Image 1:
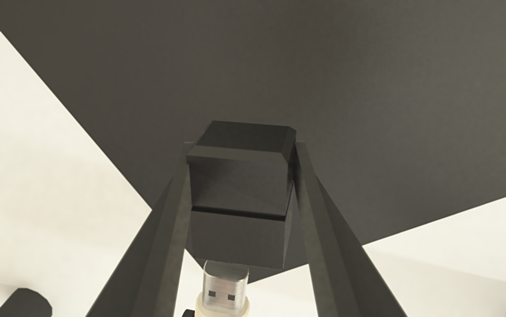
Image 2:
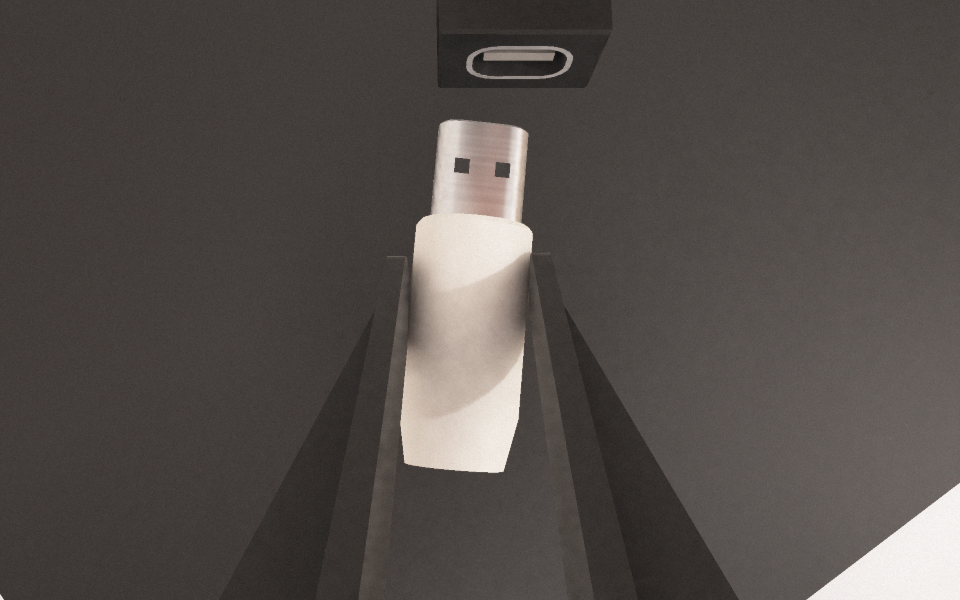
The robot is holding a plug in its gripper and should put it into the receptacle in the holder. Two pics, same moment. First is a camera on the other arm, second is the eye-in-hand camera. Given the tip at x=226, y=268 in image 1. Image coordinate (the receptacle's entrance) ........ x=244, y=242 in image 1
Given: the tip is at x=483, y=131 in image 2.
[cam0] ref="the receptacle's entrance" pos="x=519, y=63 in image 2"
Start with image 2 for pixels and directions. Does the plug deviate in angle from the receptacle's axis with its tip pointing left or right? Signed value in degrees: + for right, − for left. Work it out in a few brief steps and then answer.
Tip at x=483, y=131
30 mm back along its center line: x=461, y=379
If it were straight, that would be at x=489, y=380
The difference has a component of 28.3 px left
At about 8.62 px/mm, that's 28.3 / 8.62 = 3.3 mm
Its back end leans asin(3.3 / 30) = 6° that way, so its tip points right
Answer: 6
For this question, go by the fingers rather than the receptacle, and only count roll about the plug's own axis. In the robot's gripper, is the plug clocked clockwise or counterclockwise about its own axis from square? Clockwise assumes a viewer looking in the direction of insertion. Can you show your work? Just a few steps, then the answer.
Across its tip, its midline runs from x=438, y=126 to x=527, y=136
Square in the fingers, that would run from x=438, y=127 to x=527, y=134
So it's rolled about 5° clockwise
Answer: Clockwise
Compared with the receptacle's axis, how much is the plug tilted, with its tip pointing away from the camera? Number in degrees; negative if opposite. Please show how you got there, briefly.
If it were straight, the plug would be seen about 70° from end-on
It's seen about 72° from end-on
Its back end leans 72 - 70 = 2° away from the camera, so its tip points towards the camera
Answer: -2
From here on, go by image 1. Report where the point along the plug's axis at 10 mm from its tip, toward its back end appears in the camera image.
x=223, y=297
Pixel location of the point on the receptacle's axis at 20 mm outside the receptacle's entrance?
x=244, y=307
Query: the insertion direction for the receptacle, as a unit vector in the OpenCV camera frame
[0.00, -0.89, -0.46]
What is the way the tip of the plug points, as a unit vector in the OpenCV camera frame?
[0.10, -0.86, -0.50]
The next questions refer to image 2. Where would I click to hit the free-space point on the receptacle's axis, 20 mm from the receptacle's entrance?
x=524, y=222
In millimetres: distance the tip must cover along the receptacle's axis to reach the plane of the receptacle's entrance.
8.6 mm
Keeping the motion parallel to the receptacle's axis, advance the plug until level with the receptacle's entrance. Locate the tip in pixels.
x=481, y=63
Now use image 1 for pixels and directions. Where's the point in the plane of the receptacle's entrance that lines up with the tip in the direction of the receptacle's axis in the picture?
x=225, y=239
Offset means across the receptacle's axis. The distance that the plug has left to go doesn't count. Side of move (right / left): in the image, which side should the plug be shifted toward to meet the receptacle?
Right
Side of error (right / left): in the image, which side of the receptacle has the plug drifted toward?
Left
